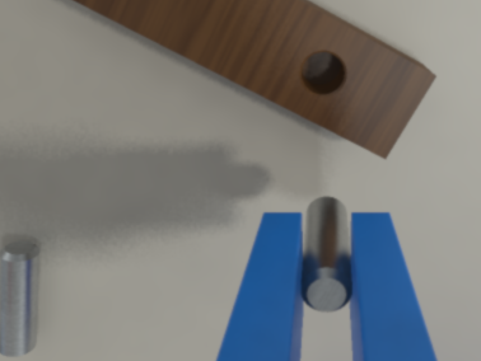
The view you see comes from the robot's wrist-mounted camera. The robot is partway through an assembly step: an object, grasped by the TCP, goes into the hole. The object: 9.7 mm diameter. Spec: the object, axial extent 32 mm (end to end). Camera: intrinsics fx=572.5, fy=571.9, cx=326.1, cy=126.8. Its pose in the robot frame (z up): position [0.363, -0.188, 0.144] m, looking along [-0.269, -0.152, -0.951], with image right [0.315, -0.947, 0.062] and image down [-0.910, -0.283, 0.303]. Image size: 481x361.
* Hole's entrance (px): [323, 74]
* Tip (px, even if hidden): [326, 212]
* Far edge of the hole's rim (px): [326, 94]
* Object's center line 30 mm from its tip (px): [326, 287]
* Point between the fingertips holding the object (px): [326, 262]
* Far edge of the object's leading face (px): [329, 225]
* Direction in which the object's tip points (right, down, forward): [0.00, -0.33, 0.95]
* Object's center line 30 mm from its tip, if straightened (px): [336, 284]
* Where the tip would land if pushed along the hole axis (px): [325, 201]
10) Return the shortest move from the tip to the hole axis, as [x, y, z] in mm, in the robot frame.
[30.2, 10.5, 0.0]
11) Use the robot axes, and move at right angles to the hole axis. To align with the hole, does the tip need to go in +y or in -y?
+y
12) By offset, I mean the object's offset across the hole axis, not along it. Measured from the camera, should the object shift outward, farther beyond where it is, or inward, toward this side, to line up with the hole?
Inward
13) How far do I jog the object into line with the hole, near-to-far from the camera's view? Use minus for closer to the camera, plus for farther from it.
-32 mm
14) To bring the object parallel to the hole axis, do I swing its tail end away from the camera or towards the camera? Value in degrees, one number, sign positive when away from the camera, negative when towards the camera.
-1
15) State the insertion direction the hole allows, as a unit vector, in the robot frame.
[0.00, 0.00, -1.00]
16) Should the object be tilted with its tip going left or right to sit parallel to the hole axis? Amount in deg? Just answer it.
Left, 4°
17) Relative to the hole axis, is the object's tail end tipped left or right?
Left
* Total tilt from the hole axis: 4°
